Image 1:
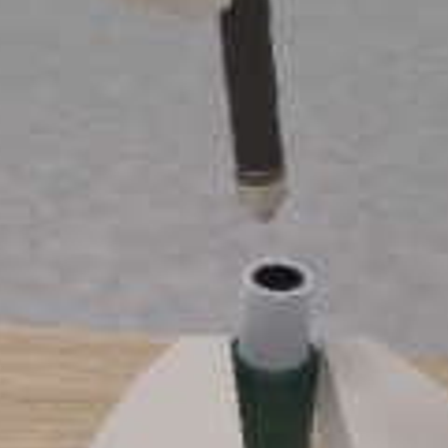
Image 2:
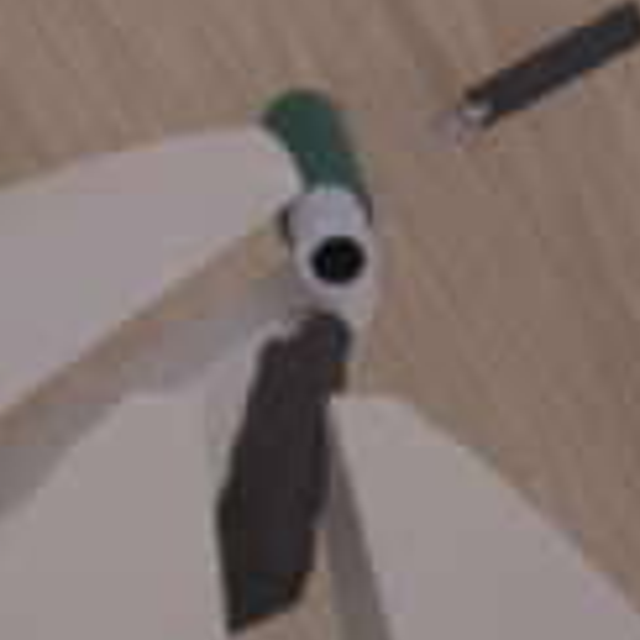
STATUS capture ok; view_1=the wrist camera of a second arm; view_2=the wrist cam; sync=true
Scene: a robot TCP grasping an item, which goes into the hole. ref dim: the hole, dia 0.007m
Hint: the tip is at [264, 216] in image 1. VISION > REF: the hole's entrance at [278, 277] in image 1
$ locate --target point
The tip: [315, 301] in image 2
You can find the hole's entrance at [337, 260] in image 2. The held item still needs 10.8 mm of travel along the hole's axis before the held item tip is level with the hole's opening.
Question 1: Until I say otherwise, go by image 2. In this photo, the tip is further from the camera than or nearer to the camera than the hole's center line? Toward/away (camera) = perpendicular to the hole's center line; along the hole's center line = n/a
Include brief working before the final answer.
Image 2: tip at [315, 301], hole at [337, 260]
Image 1: tip at [264, 216], hole at [278, 277]
Let g be the gap along the axis, d the offset away from image 2's camera, and s the offset to the right in image 2
s ≈ -3.7 mm
In image 2 it looks 3.9 mm out along the axis: 0.48 g + 0.88 d + 0.02 s = 3.9
In image 1 it looks 7.5 mm out along the axis: 0.86 g - 0.13 d + 0.5 s = 7.5
Solving: g = 10.7 mm, d = -1.3 mm
Final answer: Nearer

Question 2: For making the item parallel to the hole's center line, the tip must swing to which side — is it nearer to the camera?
Yes

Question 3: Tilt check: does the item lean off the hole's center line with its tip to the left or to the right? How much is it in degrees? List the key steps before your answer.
Tip at [315, 301]
50 mm back along its center line: [255, 562]
If it were straight, that would be at [381, 578]
The difference has a component of 117.7 px to the left
At about 11.4 px/mm, that's 117.7 / 11.4 = 10.3 mm
Its back end leans asin(10.3 / 50) = 12° that way, so its tip points to the right
Final answer: Right, 12 deg

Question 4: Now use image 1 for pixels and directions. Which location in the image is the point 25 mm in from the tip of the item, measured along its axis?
[245, 39]

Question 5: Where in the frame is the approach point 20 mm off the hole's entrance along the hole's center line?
[287, 138]

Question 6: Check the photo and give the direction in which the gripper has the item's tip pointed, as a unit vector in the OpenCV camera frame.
[0.15, 0.78, 0.61]

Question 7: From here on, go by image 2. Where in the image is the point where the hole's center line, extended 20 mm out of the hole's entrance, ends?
[361, 343]

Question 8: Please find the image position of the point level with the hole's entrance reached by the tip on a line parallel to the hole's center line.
[305, 259]

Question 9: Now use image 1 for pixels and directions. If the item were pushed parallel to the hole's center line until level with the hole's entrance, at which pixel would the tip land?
[260, 289]

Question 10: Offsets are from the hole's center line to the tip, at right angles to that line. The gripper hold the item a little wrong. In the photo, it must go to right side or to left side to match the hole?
Right side
